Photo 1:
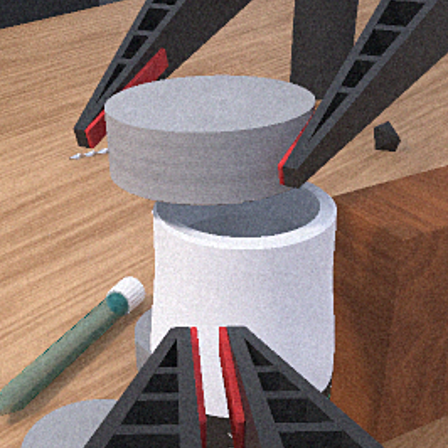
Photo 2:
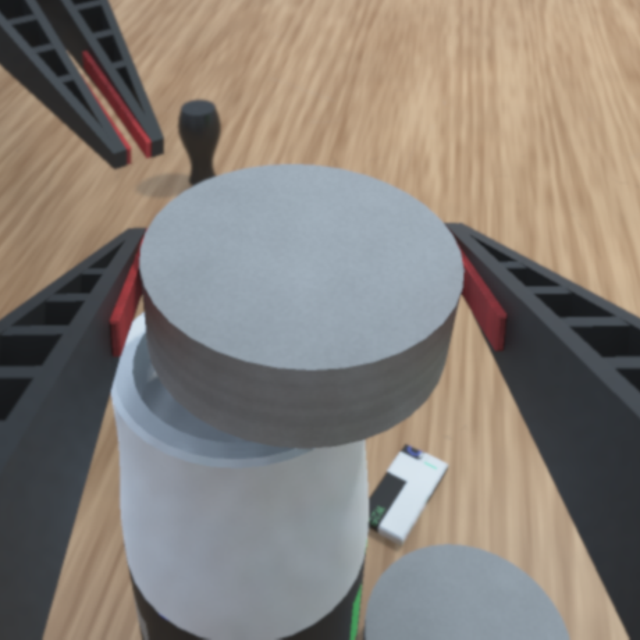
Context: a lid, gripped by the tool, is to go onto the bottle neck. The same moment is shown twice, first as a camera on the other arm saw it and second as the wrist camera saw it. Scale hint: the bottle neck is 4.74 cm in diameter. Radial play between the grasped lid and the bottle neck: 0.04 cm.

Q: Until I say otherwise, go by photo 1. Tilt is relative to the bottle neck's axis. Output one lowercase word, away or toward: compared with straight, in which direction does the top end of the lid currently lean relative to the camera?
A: away
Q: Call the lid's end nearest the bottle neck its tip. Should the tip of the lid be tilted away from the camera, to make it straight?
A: Yes
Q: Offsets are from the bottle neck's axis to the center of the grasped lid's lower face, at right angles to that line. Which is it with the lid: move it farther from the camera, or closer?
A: Move it closer to the camera, 5.4 mm.
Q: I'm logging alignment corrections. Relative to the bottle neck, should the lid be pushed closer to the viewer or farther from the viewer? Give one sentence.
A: It should be pushed closer to the viewer.
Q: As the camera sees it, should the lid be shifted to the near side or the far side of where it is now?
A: the near side
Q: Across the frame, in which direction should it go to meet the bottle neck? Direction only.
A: right
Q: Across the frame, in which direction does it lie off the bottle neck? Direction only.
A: left
